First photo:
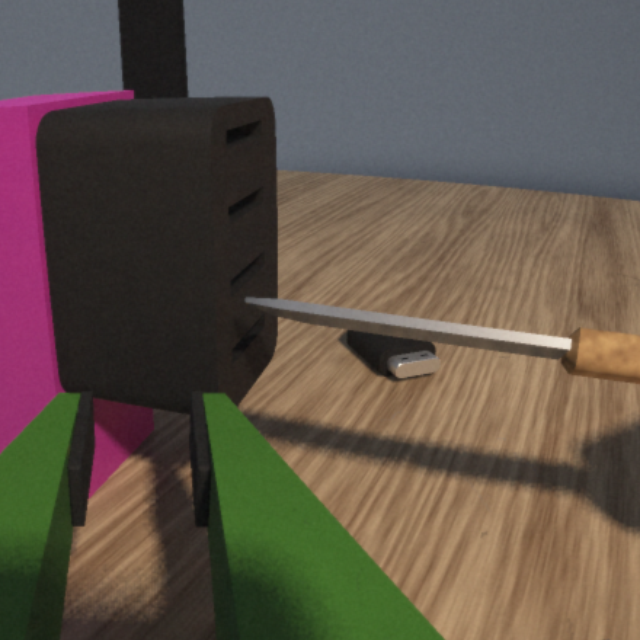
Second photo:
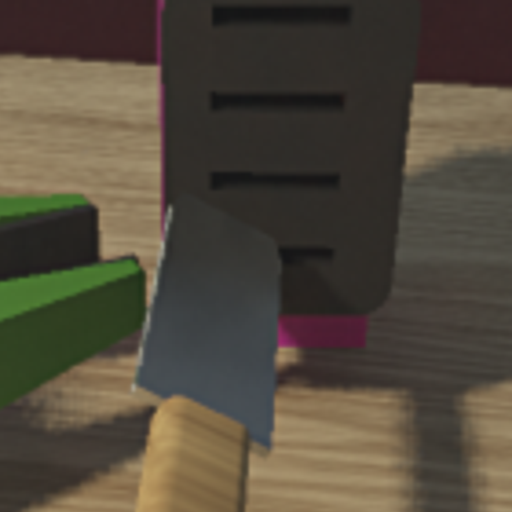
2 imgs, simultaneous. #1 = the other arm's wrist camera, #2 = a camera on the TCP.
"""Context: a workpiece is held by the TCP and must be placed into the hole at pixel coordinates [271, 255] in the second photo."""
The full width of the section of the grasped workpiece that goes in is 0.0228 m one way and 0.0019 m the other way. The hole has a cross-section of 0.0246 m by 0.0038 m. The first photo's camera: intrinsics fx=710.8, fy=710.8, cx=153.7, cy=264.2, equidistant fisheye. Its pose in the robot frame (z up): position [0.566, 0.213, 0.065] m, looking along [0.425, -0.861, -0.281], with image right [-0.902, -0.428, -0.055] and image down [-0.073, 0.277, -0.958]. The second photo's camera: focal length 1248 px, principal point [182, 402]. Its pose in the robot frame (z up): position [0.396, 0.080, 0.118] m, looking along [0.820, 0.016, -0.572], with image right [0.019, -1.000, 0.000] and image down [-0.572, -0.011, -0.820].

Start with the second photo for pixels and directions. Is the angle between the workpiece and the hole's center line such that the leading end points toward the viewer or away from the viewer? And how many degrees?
1.1° toward
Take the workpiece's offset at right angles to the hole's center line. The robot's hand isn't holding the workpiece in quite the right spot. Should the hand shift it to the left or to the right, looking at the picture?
It should shift it to the right.
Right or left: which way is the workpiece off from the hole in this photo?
It's off to the left.
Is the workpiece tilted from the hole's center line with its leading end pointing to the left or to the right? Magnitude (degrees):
3.9° right
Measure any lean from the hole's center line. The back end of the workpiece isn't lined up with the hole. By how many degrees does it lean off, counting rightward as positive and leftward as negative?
-3.9°
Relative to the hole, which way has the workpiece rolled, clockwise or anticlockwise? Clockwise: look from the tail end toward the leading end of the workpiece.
Clockwise
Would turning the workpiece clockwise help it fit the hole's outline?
No.
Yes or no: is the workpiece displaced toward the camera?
Yes
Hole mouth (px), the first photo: [249, 337]
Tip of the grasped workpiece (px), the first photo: [260, 307]
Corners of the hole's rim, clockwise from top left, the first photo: [264, 311], [264, 326], [232, 365], [231, 349]
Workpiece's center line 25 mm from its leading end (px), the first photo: [373, 323]
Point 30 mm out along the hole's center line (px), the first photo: [376, 350]
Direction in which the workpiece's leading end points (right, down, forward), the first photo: [-0.87, -0.11, 0.47]
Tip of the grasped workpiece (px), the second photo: [227, 216]
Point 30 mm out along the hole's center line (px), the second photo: [277, 336]
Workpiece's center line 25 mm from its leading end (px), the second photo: [218, 285]
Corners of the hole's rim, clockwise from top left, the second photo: [209, 246], [334, 247], [333, 264], [208, 263]
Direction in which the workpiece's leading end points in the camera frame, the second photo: [0.09, -0.59, 0.80]
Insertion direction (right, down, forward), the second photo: [0.02, -0.57, 0.82]
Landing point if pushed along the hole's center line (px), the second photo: [227, 204]
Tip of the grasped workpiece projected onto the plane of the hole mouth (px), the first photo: [236, 304]
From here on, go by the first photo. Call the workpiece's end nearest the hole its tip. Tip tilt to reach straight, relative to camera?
3.0° toward the camera.
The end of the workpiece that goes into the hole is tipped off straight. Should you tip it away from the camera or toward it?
toward
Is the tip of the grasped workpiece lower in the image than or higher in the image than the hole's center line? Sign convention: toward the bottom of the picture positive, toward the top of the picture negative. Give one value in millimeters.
-6.9
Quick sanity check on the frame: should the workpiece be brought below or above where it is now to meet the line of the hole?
Below
